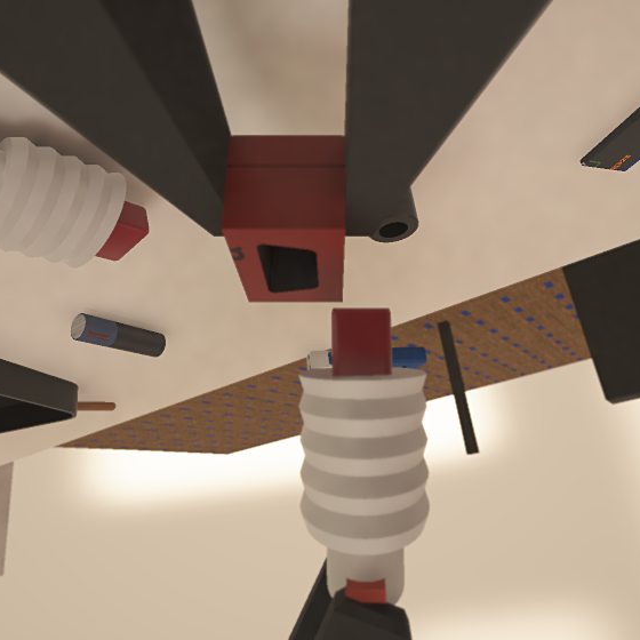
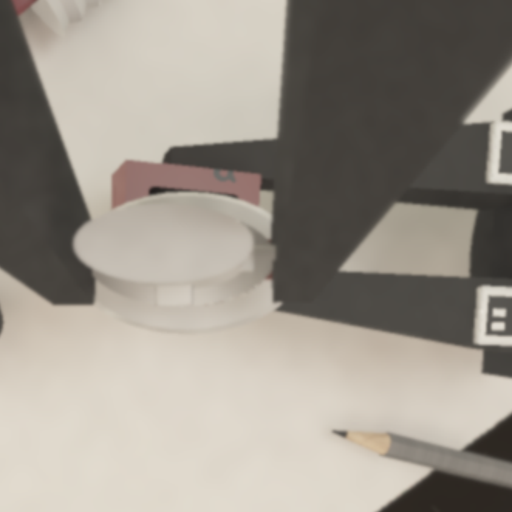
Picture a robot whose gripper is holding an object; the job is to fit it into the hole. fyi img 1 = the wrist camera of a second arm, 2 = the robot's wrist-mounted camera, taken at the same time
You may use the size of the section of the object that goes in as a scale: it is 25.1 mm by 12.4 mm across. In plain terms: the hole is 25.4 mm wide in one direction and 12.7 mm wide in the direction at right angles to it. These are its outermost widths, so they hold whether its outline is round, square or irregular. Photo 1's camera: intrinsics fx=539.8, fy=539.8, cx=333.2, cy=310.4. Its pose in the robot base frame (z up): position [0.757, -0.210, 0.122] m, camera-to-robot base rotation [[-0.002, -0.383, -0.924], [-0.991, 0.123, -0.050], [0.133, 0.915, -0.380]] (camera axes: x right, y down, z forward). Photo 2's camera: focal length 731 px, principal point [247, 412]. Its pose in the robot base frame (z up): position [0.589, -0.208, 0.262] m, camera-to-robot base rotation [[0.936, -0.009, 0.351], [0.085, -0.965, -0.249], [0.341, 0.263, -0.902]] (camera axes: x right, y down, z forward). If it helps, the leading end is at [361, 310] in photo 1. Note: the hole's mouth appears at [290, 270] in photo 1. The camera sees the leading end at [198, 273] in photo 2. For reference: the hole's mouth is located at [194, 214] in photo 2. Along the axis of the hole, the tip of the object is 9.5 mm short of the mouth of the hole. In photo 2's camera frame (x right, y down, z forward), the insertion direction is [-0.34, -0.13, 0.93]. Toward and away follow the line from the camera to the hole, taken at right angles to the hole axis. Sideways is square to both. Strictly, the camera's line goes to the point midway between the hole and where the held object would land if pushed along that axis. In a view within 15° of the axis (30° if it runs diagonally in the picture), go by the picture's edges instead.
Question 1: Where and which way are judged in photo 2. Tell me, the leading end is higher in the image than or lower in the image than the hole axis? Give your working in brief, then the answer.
Leading end at [198, 273], hole at [194, 214]
Gap along the axis ≈ 9.5 mm
Pushed straight in, it lands at [189, 275]
Its miss has a component of 56.9 px down in the image
Scale that way ≈ 3.8 px/mm
Offset = 56.9 / 3.8 = 15.0 mm
=> lower
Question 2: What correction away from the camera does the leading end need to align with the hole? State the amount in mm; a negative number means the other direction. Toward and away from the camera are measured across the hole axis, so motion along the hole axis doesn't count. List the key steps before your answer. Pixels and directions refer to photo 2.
Photo 2: leading end at [198, 273], hole at [194, 214]
Photo 1: leading end at [361, 310], hole at [290, 270]
Let g be the gap along the axis, d the offset away from photo 2's camera, and s the offset downward in photo 2
s ≈ 15.0 mm
In photo 2 it looks -5.0 mm out along the axis: 0.3 g + 0.95 d - 0.12 s = -5.0
In photo 1 it looks 8.3 mm out along the axis: 0.9 g - 0.4 d - 0.18 s = 8.3
Solving: g = 9.4 mm, d = -6.3 mm
=> 6.3
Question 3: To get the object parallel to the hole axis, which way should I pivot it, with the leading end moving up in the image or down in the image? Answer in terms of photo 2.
up
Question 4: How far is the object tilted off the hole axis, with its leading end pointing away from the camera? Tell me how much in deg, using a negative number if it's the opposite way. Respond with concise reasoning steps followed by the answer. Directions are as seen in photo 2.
Leading end at [198, 273]
50 mm back along its center line: [184, 261]
If it were straight, that would be at [269, 262]
The difference has a component of 76.2 px closer to the camera
At about 4.88 px/mm, that's 76.2 / 4.88 = 15.6 mm
Its back end leans asin(15.6 / 50) = 18° that way, so its leading end points farther from the camera
=> 18
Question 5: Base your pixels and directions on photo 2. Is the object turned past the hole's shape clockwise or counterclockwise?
counterclockwise
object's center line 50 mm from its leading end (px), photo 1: [365, 536]
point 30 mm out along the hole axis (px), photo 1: [286, 399]
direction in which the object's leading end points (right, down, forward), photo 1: [-0.01, -1.00, 0.05]
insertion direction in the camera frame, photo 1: [0.00, -0.93, 0.37]
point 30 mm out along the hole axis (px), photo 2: [229, 199]
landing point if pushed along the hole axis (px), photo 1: [360, 272]
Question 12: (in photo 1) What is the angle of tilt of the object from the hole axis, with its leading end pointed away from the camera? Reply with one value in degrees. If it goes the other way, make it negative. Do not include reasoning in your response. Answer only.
-19
